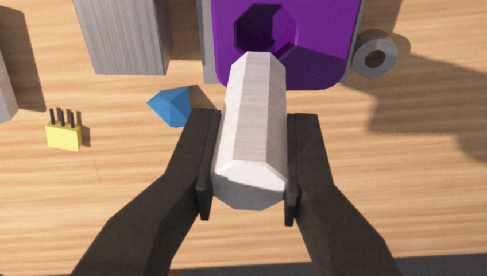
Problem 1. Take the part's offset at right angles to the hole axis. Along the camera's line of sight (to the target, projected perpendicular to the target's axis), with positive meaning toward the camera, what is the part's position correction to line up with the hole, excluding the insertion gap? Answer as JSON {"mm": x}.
{"mm": 10.6}
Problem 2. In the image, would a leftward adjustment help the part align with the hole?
No
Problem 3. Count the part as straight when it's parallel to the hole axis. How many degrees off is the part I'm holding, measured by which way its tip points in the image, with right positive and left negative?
5°
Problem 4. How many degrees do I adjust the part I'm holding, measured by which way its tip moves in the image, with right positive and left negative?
-5°
